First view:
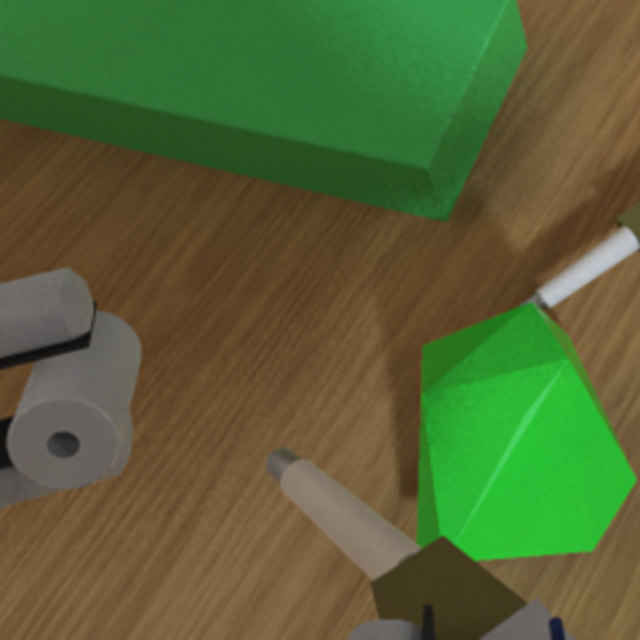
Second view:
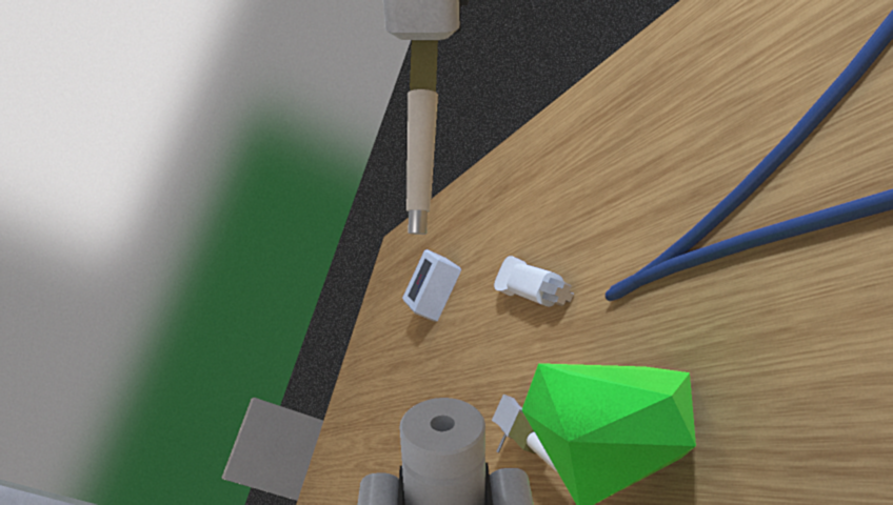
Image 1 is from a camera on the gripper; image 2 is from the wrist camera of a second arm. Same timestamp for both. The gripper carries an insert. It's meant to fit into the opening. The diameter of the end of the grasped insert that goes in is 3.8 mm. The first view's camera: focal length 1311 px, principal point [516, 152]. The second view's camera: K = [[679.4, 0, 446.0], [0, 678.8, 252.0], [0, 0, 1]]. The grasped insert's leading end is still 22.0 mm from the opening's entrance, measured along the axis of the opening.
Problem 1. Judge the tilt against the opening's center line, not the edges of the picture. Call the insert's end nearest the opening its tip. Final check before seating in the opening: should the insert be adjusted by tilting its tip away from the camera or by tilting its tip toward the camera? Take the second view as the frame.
It should be adjusted by tilting its tip 30.0° away from the camera.
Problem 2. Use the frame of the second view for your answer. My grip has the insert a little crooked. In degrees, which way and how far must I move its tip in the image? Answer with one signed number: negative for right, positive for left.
-4.6°
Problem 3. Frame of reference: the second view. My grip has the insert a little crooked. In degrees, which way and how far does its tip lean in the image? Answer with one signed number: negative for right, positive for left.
4.6°
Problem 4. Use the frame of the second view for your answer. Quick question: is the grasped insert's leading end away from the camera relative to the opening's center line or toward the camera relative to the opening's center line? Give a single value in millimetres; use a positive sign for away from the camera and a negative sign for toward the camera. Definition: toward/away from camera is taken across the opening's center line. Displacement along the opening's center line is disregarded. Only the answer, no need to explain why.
+31.0
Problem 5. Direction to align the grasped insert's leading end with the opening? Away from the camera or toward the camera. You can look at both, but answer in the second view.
toward
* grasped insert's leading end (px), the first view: [278, 461]
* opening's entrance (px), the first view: [63, 444]
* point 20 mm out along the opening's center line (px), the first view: [35, 535]
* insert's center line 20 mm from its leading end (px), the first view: [368, 539]
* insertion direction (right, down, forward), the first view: [-0.15, -0.34, 0.93]
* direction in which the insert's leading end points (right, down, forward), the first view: [-0.63, -0.26, 0.74]
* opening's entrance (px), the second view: [442, 423]
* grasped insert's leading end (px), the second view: [417, 233]
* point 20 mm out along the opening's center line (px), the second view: [439, 324]
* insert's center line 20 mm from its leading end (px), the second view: [421, 134]
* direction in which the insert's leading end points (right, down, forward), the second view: [-0.04, 1.00, -0.07]
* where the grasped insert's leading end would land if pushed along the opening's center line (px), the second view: [421, 327]
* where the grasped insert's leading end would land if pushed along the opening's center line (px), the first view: [281, 370]
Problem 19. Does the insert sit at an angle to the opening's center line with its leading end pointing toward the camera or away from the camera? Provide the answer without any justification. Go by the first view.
away
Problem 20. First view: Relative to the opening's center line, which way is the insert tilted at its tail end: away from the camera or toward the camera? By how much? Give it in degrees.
8.9 degrees toward
